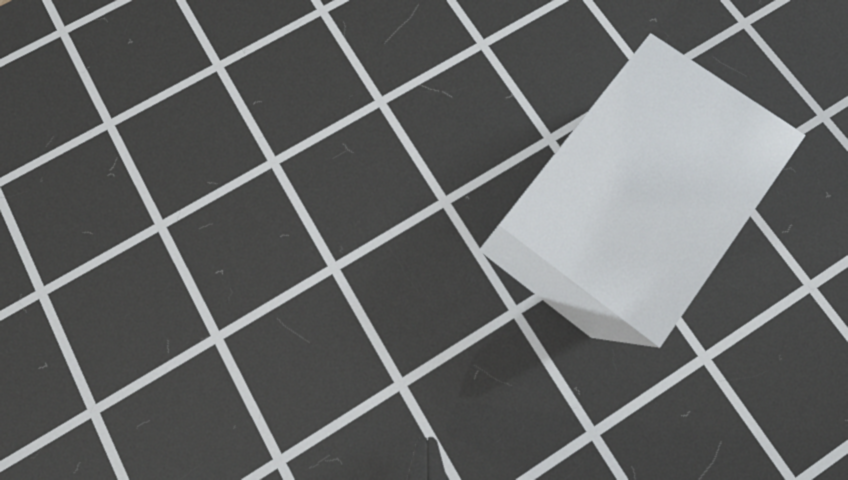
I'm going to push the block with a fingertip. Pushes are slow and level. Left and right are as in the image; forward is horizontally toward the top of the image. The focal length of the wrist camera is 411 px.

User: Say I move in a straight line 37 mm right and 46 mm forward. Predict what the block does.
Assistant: It slides along with almost no turn.
